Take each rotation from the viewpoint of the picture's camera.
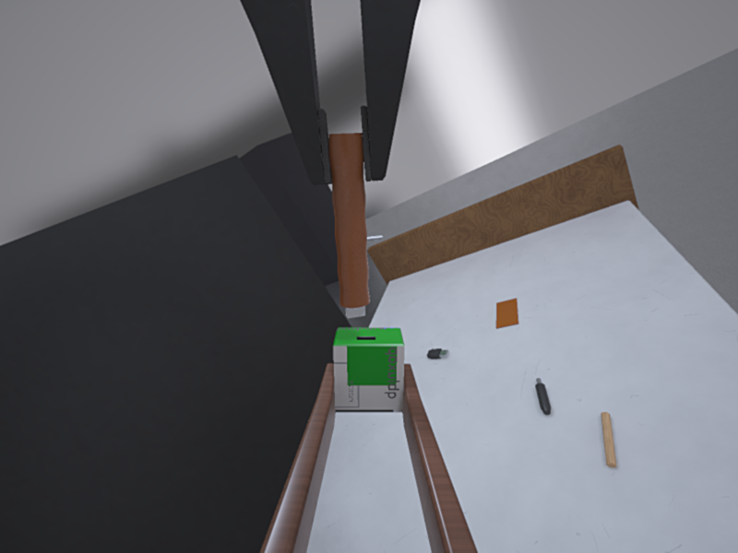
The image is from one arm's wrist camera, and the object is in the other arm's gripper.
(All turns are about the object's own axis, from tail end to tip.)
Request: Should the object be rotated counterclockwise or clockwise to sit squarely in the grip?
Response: clockwise
